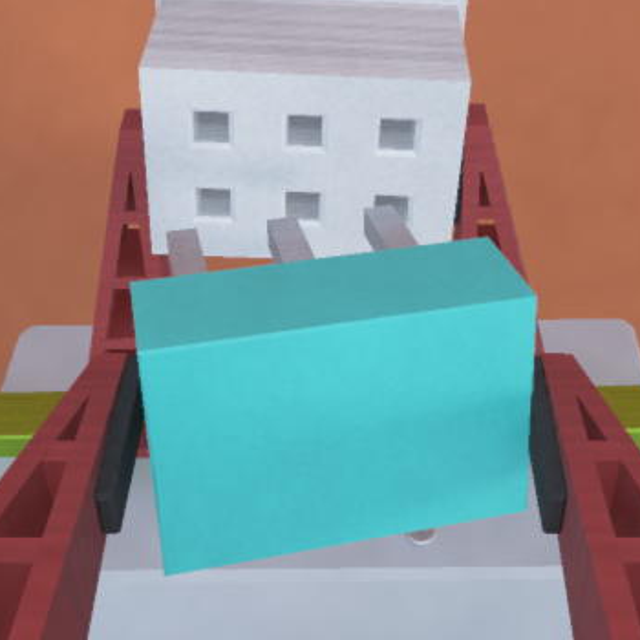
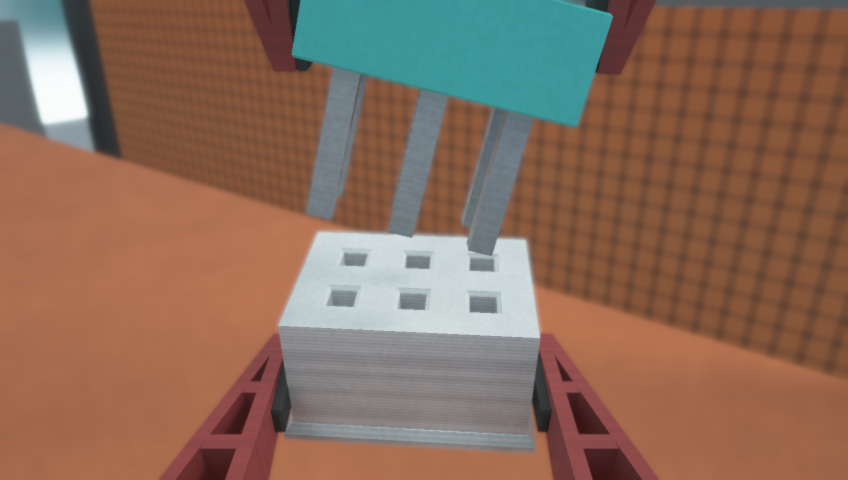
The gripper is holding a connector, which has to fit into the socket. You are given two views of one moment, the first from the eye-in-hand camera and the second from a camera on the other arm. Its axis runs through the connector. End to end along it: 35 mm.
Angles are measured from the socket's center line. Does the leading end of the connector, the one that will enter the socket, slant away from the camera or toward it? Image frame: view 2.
toward

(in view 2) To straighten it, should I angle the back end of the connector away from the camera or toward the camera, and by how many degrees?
Toward the camera, 12 degrees

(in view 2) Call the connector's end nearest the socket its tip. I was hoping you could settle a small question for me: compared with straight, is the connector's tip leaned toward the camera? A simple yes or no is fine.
Yes

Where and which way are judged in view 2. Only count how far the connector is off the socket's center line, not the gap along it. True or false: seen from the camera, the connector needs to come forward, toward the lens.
False

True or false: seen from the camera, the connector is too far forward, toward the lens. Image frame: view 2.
True

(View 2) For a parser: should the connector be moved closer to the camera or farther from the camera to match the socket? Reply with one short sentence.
It should be moved farther from the camera.

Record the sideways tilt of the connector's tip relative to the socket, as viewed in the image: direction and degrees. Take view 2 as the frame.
Left, 14°

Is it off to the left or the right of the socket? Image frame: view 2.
left

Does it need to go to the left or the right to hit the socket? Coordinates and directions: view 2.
right

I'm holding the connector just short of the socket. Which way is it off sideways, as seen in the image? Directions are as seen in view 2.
Left.
